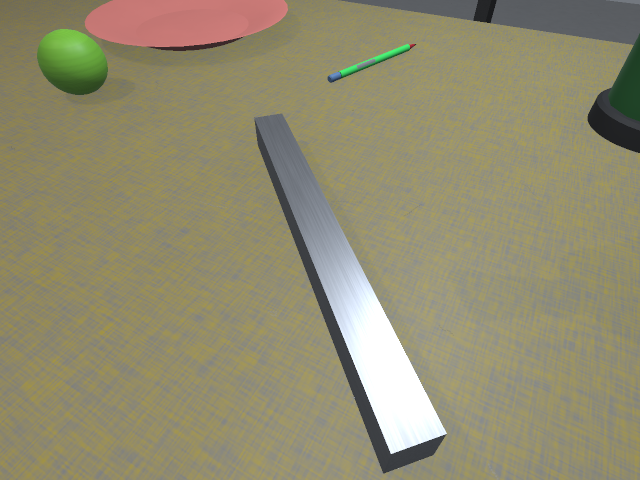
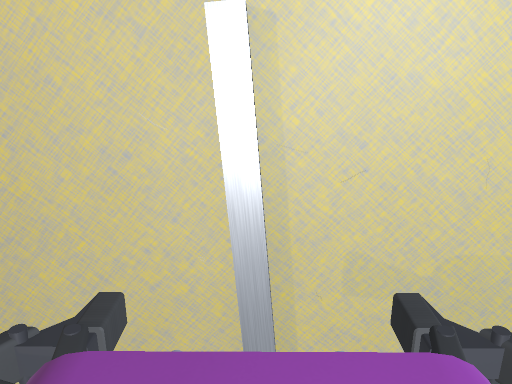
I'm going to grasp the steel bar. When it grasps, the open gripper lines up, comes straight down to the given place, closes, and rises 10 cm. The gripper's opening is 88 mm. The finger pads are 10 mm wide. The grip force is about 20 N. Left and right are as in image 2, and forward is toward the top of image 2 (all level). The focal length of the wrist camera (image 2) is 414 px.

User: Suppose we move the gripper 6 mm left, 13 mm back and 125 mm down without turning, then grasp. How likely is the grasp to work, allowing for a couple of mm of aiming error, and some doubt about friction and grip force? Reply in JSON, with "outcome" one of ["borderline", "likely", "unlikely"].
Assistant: {"outcome": "borderline"}
